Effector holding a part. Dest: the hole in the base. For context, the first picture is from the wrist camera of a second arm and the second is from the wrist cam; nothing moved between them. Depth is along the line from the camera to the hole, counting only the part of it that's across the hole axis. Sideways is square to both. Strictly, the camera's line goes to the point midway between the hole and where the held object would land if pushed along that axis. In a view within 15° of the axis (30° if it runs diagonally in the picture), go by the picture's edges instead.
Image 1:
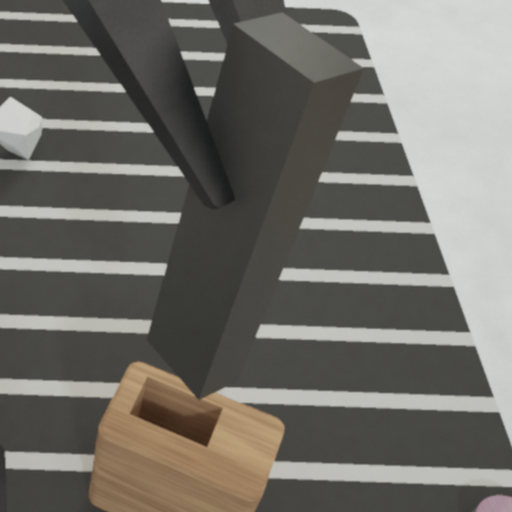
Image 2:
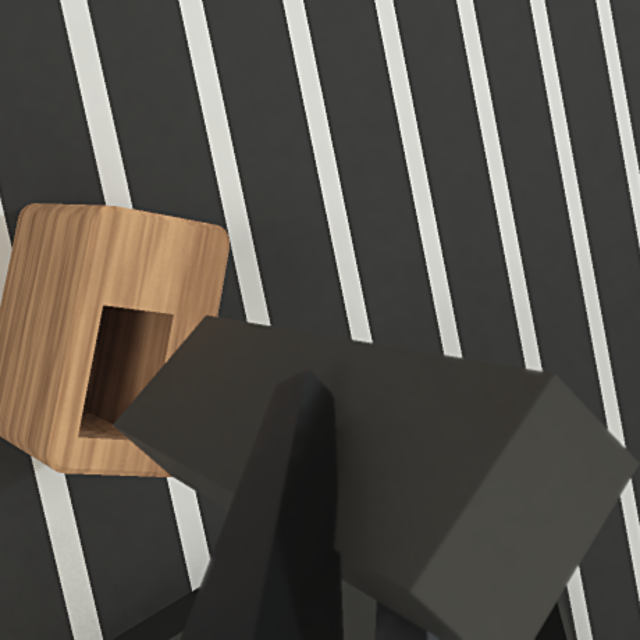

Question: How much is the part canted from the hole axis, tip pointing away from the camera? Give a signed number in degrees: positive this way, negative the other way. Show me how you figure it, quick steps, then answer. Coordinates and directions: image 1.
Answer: If it were straight, the part would be seen about 35° from end-on
It's seen about 42° from end-on
Its rear end leans 42 - 35 = 7° further from the camera, so its tip points nearer to the camera
So: -7
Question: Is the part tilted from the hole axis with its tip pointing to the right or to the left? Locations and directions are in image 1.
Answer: left
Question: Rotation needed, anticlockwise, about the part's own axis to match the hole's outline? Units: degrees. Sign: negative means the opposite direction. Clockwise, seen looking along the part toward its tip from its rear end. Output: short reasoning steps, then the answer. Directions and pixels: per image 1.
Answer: Across its tip, its midline runs from [165, 331] to [218, 391]
Matched to the hole, that would run from [151, 343] to [231, 377]
So it's rolled about 33° clockwise
So: 33
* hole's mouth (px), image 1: [176, 410]
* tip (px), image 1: [191, 360]
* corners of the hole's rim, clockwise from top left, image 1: [147, 376], [223, 407], [207, 447], [129, 413]
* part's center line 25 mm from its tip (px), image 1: [208, 309]
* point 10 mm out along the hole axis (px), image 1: [180, 396]
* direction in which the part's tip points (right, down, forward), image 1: [-0.11, 0.73, 0.68]
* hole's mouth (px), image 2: [127, 374]
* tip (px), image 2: [189, 394]
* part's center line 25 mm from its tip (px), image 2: [232, 410]
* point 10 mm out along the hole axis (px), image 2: [144, 380]
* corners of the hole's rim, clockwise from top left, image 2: [102, 305], [173, 314], [150, 441], [77, 437]
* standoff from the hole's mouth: 32.8 mm
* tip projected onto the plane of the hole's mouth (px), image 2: [127, 372]
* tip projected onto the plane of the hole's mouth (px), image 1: [177, 411]
